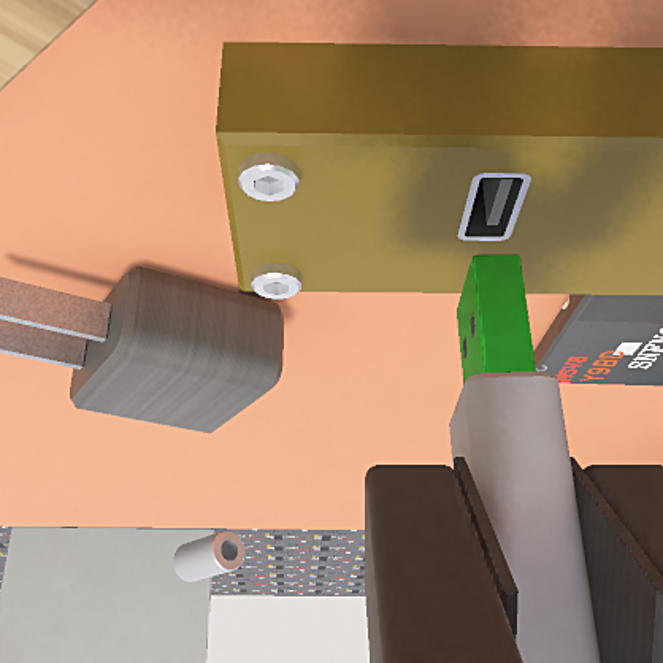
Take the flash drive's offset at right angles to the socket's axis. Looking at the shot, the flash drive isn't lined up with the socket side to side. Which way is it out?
Left
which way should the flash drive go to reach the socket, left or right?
right
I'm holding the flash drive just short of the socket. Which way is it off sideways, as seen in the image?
Left.
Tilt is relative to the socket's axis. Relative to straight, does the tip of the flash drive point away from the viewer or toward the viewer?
toward
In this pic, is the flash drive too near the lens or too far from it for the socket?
Too near
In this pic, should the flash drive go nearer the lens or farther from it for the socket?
Farther
